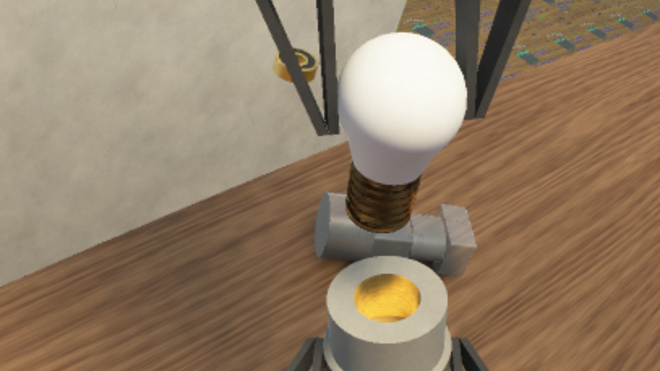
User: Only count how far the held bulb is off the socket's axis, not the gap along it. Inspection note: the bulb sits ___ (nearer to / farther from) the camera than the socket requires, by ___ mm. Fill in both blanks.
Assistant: Farther from, 1.2 mm
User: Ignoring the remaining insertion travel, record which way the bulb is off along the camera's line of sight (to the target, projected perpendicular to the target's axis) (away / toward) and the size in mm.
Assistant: Away, 1.2 mm
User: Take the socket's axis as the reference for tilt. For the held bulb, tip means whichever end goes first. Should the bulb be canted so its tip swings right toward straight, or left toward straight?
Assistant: Right
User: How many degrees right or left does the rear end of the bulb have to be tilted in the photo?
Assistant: 9° left.
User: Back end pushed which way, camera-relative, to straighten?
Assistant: Away from the camera.
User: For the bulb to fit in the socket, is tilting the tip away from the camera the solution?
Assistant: No
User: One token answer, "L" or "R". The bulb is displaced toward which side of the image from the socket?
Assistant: L
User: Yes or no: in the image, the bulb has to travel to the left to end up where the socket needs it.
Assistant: No
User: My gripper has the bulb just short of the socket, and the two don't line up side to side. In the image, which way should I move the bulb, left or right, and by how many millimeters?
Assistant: Right, 1.6 mm
